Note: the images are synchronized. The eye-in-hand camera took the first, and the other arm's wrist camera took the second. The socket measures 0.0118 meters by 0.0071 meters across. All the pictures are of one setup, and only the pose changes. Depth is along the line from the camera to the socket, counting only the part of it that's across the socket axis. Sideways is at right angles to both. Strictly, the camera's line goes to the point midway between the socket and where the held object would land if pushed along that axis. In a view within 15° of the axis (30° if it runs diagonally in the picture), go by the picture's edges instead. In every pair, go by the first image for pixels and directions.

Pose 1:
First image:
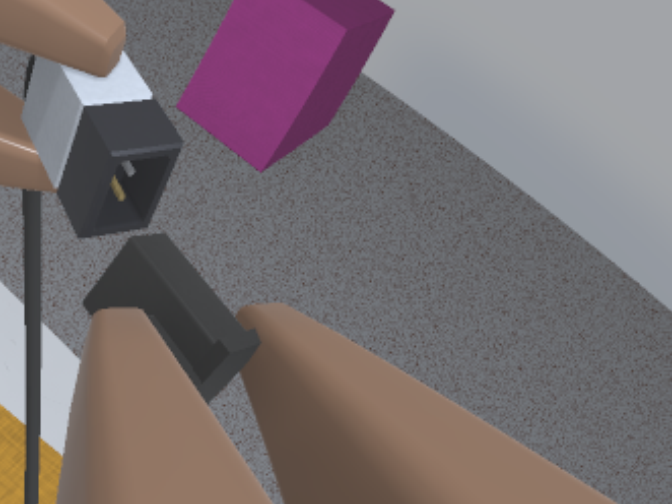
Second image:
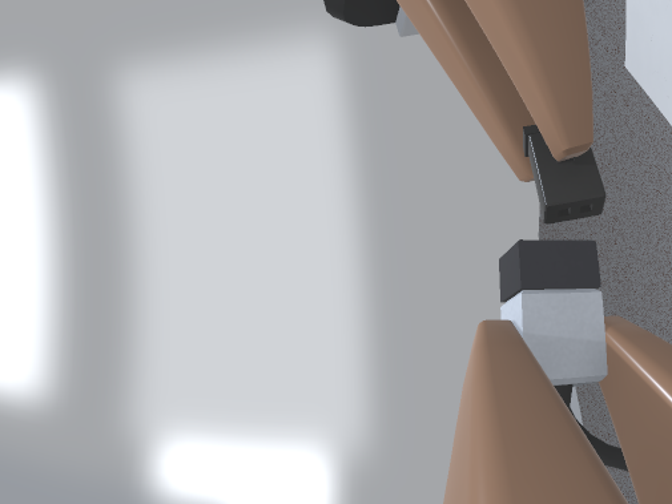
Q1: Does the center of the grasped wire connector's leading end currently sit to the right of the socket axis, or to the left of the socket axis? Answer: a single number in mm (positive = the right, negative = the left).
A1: -5
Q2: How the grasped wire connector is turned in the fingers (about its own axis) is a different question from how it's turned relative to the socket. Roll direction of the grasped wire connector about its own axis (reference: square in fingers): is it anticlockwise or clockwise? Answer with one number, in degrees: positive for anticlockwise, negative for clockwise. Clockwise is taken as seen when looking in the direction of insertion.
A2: -19
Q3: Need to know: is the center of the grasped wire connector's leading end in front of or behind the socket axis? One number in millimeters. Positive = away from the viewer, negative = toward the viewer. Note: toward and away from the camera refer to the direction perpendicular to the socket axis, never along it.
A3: 3
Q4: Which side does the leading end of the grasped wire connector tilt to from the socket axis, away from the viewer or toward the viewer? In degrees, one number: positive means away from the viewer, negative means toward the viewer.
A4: -6
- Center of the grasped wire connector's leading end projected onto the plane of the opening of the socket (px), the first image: [103, 227]

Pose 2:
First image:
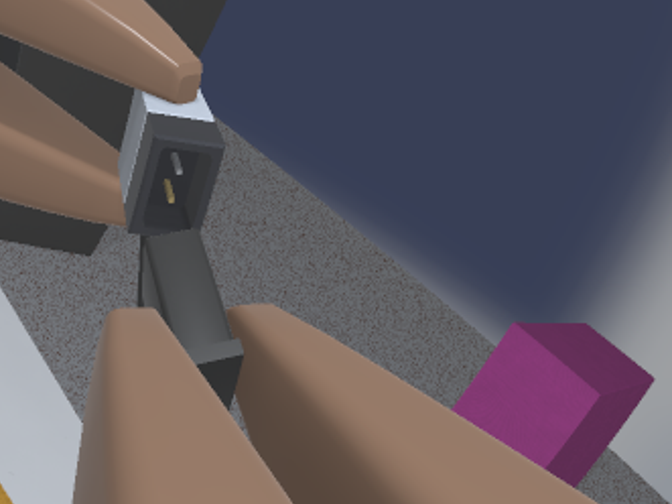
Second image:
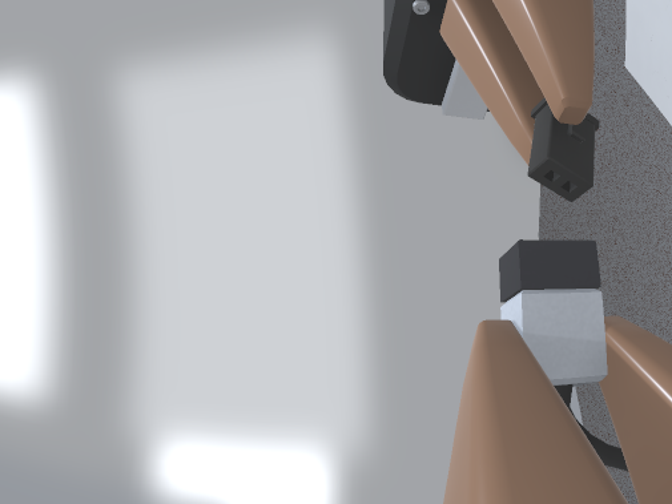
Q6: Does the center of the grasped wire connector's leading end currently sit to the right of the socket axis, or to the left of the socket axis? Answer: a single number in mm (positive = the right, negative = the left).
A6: -3
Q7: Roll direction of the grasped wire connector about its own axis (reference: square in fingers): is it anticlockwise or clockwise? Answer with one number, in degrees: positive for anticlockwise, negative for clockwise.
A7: 17
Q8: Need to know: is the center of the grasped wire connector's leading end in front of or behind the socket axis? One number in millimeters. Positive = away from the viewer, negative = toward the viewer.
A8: 2
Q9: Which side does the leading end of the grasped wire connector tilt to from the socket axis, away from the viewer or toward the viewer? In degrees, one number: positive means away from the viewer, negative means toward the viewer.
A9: -22
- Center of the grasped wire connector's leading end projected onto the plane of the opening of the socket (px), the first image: [159, 213]

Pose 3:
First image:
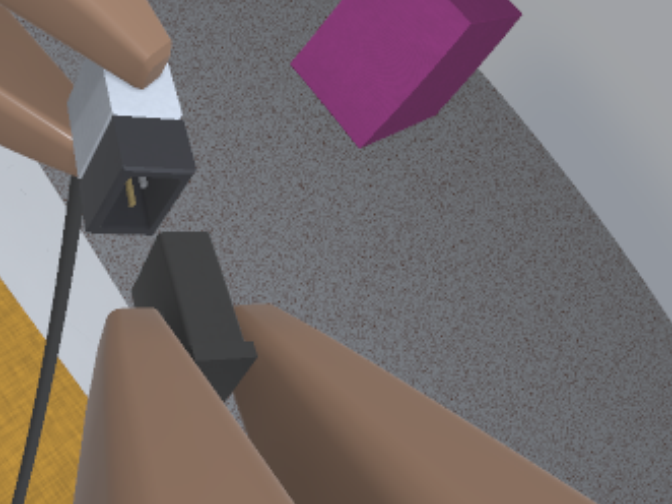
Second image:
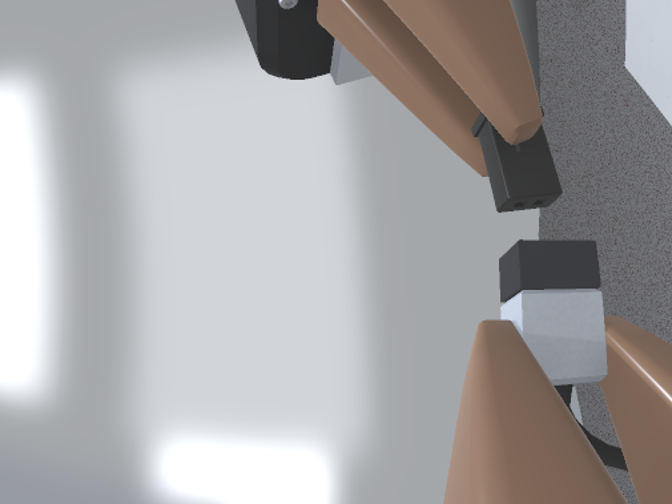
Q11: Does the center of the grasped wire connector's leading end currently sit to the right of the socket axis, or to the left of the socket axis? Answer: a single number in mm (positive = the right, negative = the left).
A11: 2
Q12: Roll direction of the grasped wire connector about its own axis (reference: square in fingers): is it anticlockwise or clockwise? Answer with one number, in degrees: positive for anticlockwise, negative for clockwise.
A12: 0
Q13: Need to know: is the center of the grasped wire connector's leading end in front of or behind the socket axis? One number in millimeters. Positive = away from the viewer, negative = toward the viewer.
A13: -1
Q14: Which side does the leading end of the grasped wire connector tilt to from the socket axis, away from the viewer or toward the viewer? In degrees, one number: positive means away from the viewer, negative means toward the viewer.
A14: 8
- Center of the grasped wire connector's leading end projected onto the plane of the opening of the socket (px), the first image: [156, 198]

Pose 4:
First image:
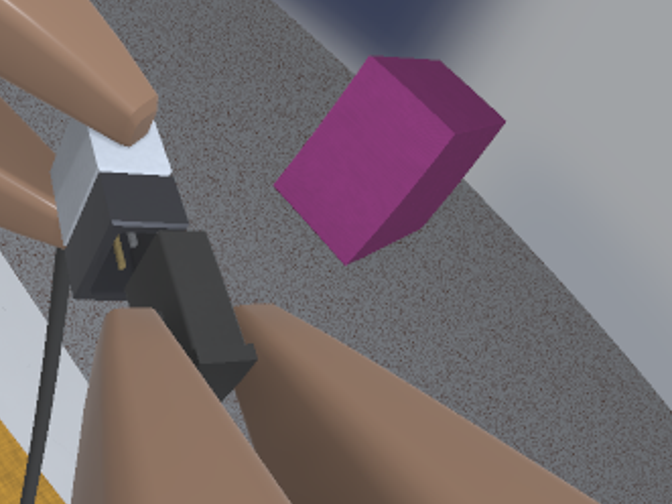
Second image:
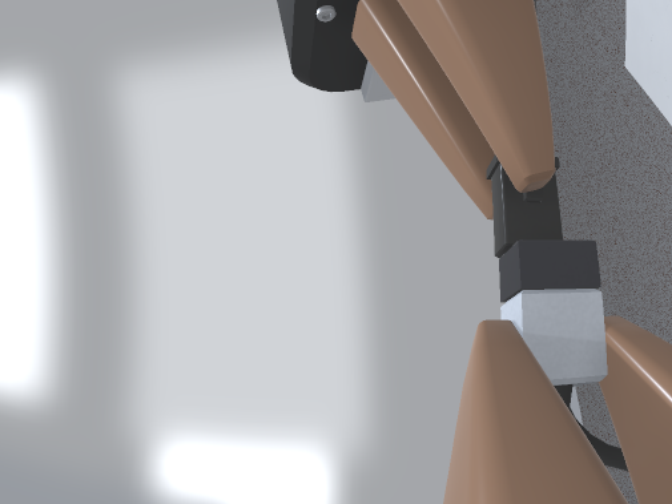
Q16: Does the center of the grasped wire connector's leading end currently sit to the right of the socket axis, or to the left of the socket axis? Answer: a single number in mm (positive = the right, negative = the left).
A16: 4
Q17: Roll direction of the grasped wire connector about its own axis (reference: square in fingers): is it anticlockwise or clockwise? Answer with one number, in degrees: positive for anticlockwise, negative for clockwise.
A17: -3
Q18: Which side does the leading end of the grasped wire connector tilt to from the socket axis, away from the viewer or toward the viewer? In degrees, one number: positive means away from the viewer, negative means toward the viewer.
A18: -3
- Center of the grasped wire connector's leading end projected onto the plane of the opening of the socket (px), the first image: [163, 256]
